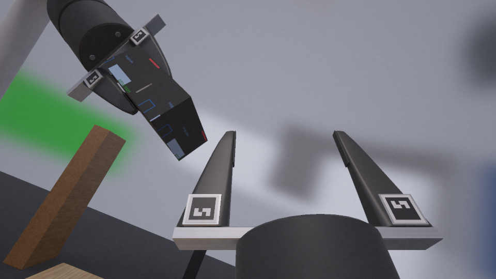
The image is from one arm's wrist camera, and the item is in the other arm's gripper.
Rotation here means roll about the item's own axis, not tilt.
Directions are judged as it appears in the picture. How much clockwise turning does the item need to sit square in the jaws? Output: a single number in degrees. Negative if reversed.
-16
